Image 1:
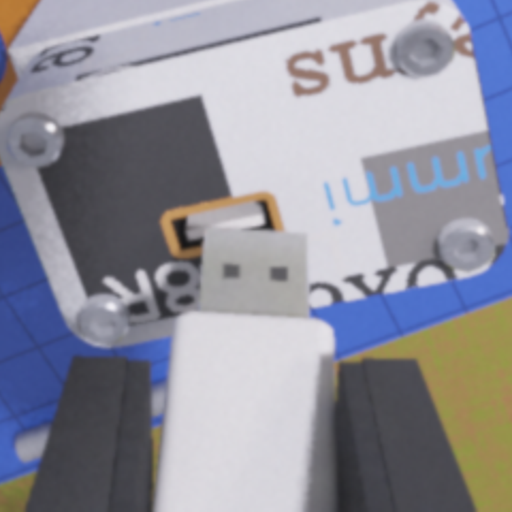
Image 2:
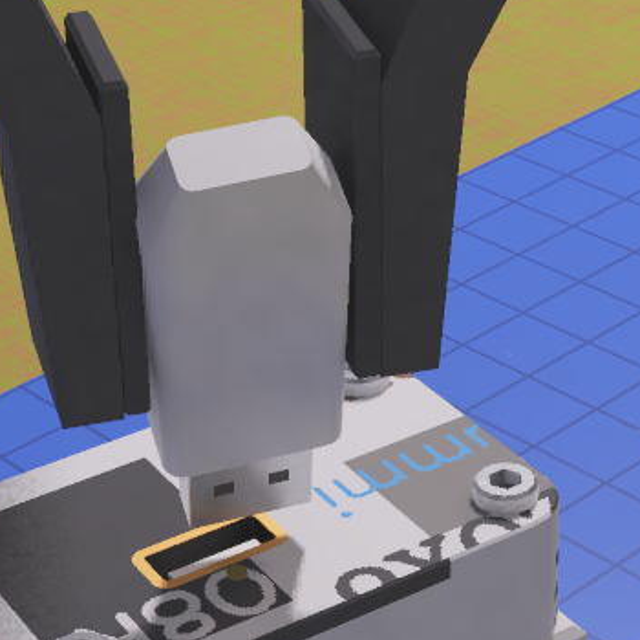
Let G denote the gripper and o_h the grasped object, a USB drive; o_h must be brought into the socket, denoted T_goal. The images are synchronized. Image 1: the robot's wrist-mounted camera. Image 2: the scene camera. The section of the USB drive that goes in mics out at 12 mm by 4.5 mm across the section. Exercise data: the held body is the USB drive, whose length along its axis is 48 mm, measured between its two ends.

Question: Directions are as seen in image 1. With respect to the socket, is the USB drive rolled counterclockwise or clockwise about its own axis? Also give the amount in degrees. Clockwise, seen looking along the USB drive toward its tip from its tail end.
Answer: clockwise, 16 deg
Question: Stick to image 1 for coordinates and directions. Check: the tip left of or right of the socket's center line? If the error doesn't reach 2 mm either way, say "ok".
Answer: right
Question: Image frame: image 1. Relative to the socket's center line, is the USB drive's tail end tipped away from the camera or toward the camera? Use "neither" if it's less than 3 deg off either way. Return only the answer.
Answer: away
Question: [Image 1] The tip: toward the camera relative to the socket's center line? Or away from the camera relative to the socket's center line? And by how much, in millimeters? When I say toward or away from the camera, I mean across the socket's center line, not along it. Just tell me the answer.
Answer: toward, 0.9 mm
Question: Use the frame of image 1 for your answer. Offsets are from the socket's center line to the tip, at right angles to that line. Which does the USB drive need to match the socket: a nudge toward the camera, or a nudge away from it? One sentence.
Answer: It needs a nudge away from the camera.
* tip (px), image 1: [256, 240]
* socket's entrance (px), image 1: [222, 225]
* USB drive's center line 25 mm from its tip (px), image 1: [247, 463]
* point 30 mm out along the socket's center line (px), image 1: [214, 415]
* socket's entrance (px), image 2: [210, 547]
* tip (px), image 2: [245, 498]
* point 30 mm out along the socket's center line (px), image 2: [183, 272]
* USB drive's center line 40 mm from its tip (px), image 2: [240, 218]
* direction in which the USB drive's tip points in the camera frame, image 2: [-0.04, 0.56, 0.83]
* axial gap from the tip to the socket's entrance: 4.3 mm
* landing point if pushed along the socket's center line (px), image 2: [248, 534]
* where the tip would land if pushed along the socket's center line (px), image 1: [256, 219]
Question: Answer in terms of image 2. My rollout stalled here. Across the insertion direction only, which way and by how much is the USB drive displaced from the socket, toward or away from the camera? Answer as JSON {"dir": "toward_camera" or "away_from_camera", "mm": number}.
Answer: {"dir": "away_from_camera", "mm": 1.7}
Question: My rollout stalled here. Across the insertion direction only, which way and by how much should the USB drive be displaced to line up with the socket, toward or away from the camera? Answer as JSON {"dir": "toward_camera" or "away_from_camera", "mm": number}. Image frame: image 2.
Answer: {"dir": "toward_camera", "mm": 1.7}
